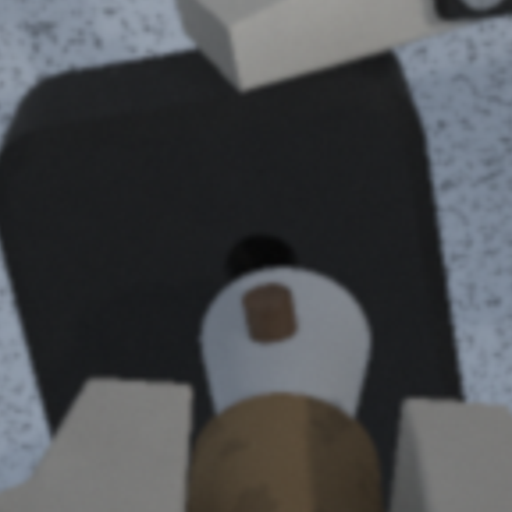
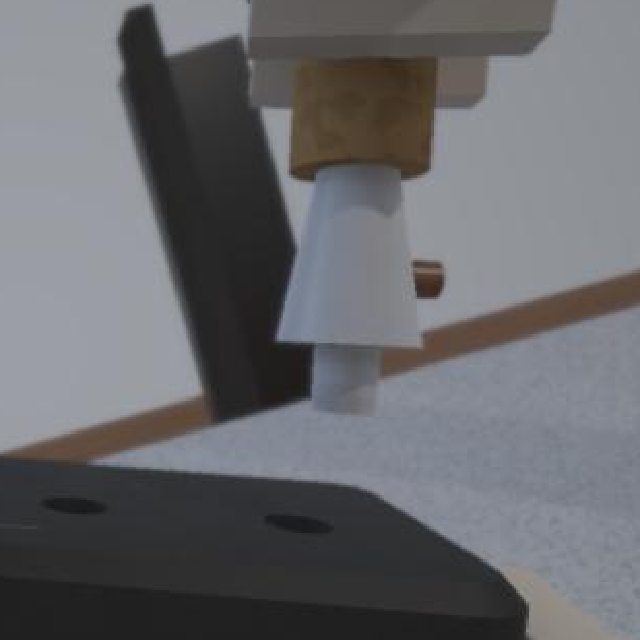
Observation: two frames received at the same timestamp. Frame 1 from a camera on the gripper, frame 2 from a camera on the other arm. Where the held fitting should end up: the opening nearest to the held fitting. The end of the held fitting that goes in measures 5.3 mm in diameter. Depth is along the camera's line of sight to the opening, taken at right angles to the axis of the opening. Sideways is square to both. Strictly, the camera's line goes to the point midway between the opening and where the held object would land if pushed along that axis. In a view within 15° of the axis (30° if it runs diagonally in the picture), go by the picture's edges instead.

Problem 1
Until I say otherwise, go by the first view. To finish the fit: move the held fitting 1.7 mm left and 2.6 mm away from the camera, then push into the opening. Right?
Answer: Not yet. Swing the held fitting's tail end 2.2° right, pivoting on its tip. Then make that move, and guide it straight in.
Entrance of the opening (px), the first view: (261, 267)
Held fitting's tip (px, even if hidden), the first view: (285, 300)
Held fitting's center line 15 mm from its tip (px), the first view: (284, 417)
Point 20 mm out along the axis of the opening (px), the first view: (267, 400)
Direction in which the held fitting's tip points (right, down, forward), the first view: [0.09, -0.37, 0.92]
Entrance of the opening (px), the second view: (297, 523)
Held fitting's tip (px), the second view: (343, 411)
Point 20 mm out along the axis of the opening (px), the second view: (318, 300)
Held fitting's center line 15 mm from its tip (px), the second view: (353, 237)
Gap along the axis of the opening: 10.6 mm
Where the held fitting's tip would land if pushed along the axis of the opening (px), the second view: (331, 531)
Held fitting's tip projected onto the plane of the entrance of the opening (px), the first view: (280, 238)
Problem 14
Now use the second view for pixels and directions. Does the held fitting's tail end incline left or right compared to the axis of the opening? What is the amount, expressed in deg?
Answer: 1.9° left
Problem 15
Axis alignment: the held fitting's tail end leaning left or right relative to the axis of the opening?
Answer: Left
